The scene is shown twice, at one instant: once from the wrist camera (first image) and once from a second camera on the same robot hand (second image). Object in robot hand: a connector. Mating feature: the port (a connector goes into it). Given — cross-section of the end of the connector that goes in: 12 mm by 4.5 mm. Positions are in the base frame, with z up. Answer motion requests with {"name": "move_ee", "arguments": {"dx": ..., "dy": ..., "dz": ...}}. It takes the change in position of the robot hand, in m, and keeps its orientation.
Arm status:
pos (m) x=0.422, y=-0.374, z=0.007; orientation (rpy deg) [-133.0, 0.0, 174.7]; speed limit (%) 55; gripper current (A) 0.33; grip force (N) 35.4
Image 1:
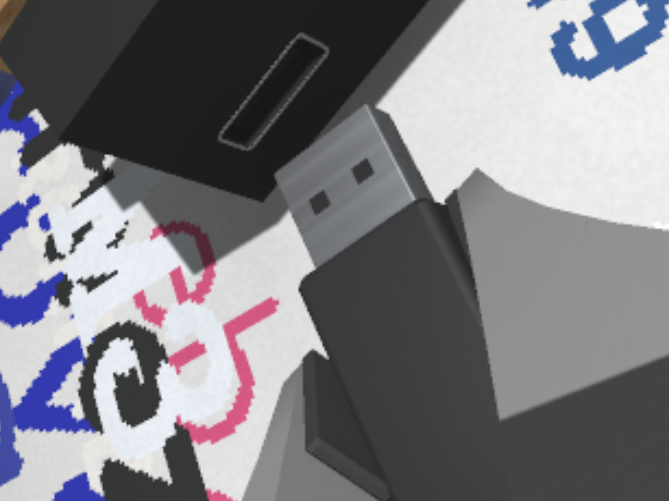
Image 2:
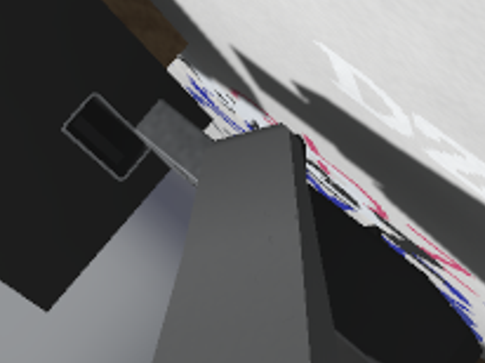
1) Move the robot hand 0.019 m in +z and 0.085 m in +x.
{"name": "move_ee", "arguments": {"dx": 0.085, "dy": 0.000, "dz": 0.019}}
